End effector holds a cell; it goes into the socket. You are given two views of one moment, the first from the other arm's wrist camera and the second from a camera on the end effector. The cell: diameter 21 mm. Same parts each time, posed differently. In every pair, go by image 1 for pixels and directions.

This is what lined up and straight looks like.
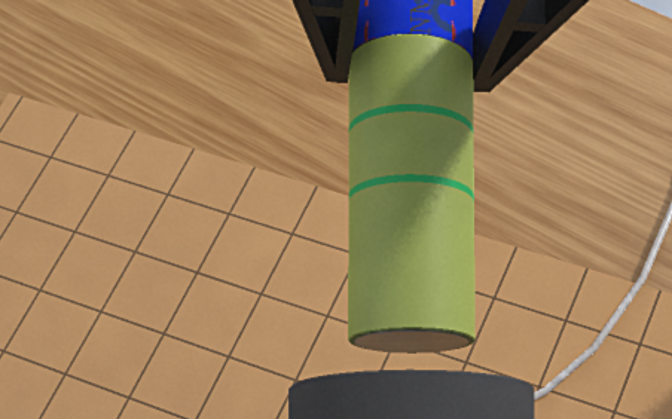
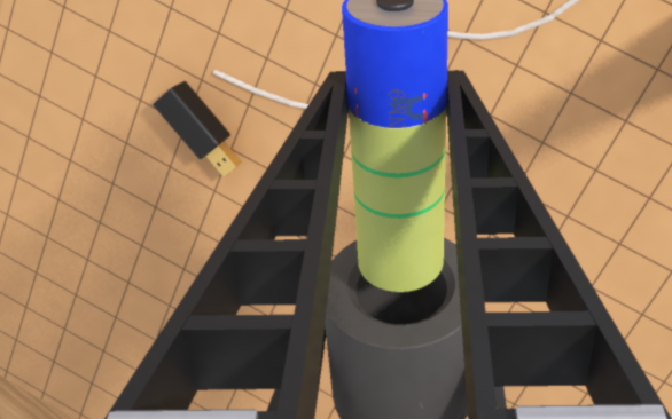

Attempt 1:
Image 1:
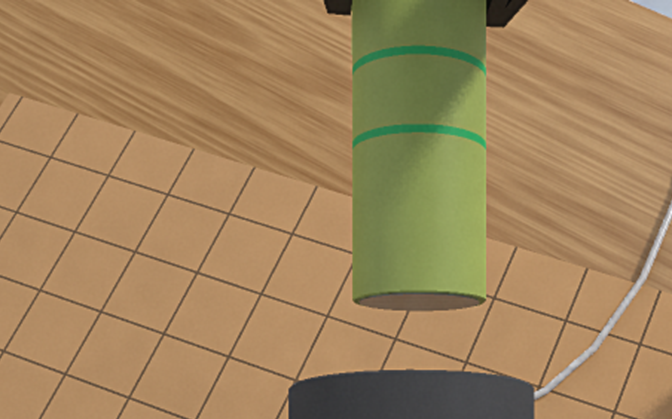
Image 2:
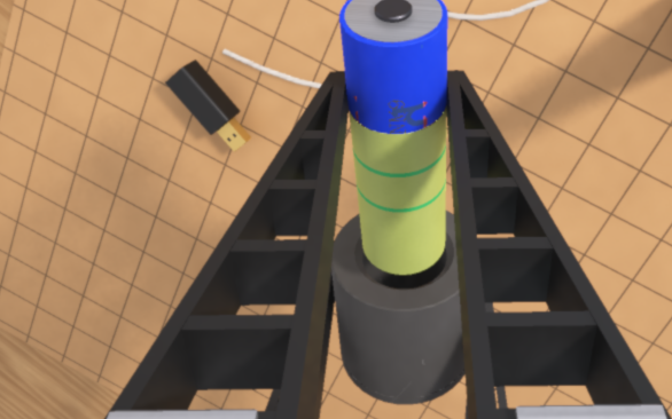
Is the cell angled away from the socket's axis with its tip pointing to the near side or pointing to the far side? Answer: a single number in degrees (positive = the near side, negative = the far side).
-5
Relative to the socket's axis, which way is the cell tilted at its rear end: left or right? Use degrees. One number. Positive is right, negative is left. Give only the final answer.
0
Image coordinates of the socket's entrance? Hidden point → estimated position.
[411, 389]

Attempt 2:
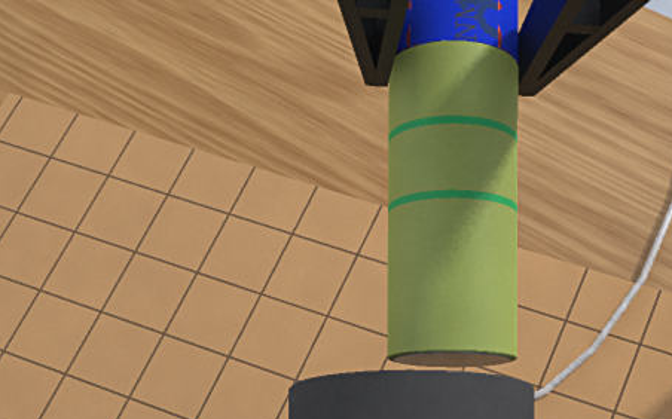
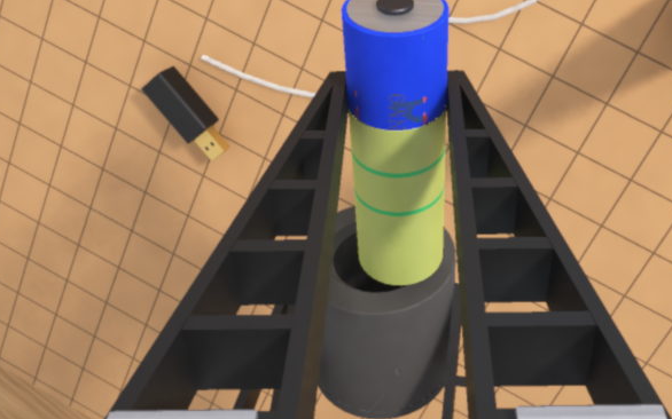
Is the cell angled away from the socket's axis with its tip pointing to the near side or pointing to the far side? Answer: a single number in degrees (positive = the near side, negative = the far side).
-3
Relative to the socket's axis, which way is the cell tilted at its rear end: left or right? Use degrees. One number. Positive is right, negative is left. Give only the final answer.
+1
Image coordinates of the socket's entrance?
[411, 389]

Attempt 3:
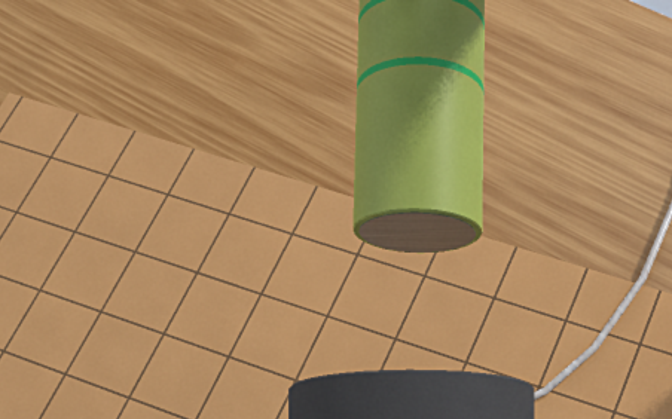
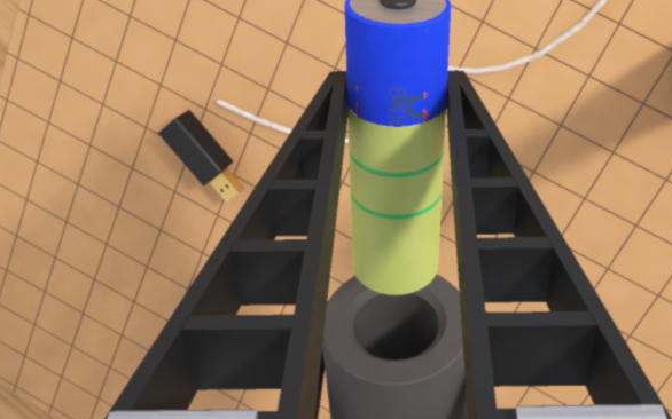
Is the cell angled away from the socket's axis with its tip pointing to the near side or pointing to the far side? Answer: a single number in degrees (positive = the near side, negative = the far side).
+2
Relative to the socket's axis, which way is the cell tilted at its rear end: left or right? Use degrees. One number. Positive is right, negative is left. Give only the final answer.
+1
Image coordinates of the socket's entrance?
[411, 389]

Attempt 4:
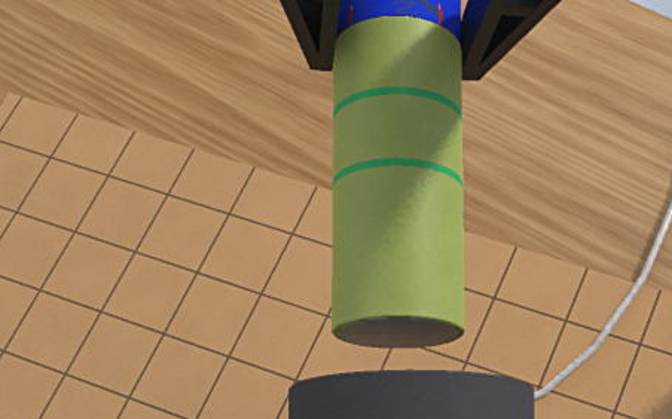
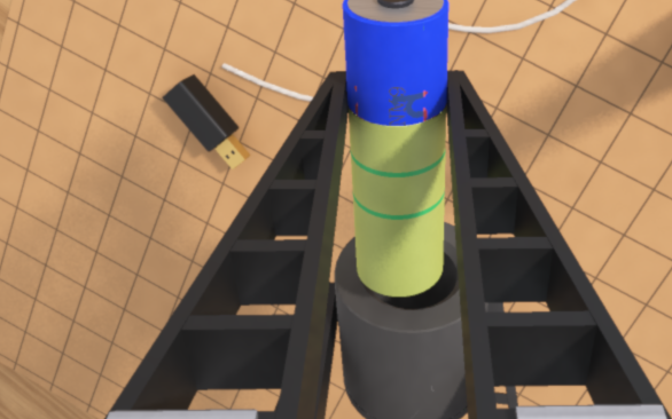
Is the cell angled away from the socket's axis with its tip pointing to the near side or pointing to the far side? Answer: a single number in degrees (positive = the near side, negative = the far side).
+2
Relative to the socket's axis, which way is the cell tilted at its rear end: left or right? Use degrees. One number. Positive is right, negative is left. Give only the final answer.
0
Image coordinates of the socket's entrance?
[411, 389]
